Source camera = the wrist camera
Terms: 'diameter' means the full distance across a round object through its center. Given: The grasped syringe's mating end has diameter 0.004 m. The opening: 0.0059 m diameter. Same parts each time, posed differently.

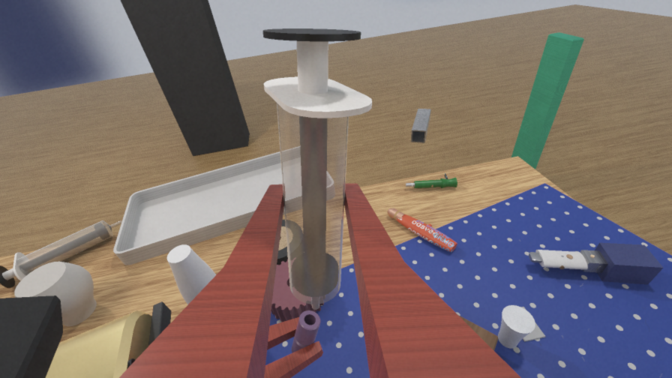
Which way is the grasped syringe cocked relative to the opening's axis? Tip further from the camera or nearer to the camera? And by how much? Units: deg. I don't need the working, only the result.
2.6° further
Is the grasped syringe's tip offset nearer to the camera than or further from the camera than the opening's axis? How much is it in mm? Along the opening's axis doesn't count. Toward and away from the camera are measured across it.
8 mm nearer
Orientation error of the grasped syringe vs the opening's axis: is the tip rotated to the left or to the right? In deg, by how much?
11.1° right
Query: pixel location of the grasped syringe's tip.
(315, 306)
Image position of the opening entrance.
(310, 319)
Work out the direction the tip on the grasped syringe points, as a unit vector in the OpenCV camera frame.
[-0.02, 0.87, 0.50]

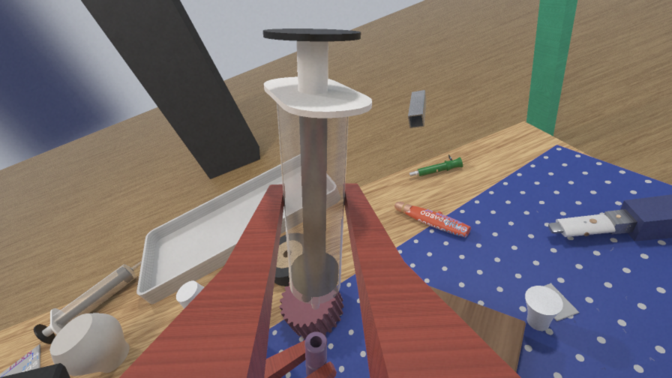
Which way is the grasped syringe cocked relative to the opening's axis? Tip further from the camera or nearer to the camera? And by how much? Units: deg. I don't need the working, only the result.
0.0°
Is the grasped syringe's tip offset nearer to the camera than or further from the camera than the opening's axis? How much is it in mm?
0 mm
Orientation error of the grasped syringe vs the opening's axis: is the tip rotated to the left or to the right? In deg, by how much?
0.0°
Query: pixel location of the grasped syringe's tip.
(315, 306)
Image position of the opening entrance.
(316, 341)
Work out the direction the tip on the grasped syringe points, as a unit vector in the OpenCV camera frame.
[-0.02, 0.87, 0.50]
